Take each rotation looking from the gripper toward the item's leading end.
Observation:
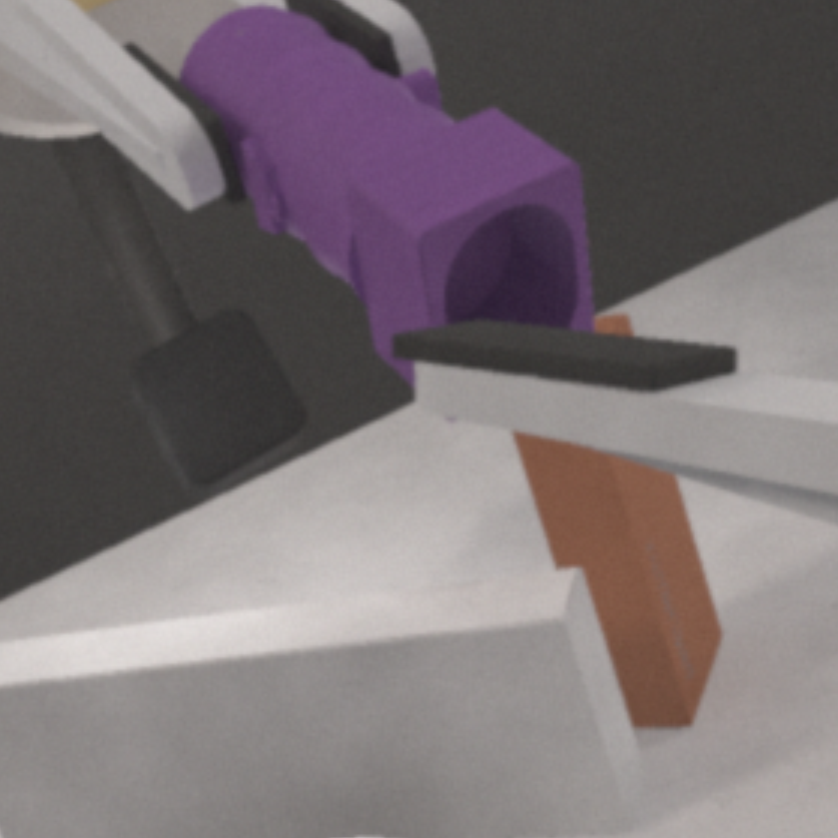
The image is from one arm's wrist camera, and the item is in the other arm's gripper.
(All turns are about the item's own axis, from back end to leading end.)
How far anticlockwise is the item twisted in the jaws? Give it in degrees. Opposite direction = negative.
4
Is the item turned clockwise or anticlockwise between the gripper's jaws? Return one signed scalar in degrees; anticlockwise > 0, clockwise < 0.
4
